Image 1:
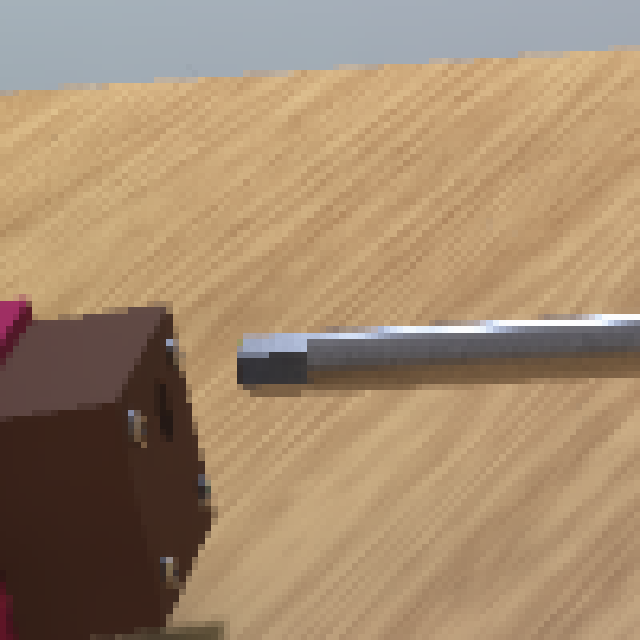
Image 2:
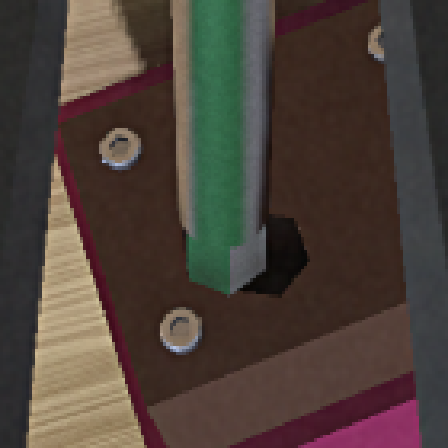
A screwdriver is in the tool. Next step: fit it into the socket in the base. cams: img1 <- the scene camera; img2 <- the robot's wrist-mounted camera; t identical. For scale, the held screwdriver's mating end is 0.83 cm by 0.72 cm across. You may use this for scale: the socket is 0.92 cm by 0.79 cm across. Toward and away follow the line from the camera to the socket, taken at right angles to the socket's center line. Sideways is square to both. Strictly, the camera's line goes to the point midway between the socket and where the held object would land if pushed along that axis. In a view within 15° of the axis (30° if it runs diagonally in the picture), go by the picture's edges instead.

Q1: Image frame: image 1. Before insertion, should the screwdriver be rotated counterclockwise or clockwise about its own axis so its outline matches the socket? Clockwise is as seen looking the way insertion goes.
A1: Counterclockwise

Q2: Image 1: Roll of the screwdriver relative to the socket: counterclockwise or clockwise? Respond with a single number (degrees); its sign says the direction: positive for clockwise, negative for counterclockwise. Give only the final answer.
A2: 11

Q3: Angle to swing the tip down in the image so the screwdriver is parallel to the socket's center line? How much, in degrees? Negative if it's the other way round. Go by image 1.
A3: 4

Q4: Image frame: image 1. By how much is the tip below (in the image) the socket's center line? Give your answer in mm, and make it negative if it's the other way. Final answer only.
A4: -4.0

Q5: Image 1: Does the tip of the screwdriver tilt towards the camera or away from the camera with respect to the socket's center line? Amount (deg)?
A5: Away, 9°

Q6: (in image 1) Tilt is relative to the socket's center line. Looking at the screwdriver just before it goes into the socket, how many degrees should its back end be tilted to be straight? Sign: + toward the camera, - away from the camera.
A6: -9°

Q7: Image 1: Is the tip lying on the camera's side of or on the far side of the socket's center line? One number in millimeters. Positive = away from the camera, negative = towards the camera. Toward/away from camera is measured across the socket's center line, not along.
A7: 2.5

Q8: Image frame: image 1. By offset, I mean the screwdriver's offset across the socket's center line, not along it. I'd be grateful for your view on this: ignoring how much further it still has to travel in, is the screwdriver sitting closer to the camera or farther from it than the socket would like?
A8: farther

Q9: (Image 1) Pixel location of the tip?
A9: [244, 367]

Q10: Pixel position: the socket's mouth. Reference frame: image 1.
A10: [164, 409]

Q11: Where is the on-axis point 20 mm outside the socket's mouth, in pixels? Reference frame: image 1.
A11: [314, 388]

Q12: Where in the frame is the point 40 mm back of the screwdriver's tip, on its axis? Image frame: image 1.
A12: [537, 350]

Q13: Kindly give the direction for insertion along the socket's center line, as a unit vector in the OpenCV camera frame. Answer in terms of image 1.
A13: [-0.99, 0.14, -0.01]

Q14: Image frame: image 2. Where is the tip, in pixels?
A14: [223, 255]

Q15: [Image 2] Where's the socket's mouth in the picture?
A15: [264, 254]

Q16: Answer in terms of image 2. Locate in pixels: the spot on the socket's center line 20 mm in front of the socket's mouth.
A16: [234, 173]

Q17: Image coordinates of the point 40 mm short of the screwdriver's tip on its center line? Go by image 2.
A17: [223, 30]

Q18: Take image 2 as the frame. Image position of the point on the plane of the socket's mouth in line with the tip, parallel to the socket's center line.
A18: [240, 296]

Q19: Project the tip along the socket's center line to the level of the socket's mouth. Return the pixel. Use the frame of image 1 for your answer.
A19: [163, 378]

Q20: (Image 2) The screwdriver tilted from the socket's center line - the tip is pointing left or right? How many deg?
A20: Left, 10°

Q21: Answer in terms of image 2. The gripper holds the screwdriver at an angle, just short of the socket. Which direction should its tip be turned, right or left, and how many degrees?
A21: Right, 10 degrees

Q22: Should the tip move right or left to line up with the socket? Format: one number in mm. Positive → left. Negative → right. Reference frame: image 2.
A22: -3.7

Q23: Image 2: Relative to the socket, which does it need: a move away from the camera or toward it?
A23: away

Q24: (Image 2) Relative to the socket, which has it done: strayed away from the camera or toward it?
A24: toward
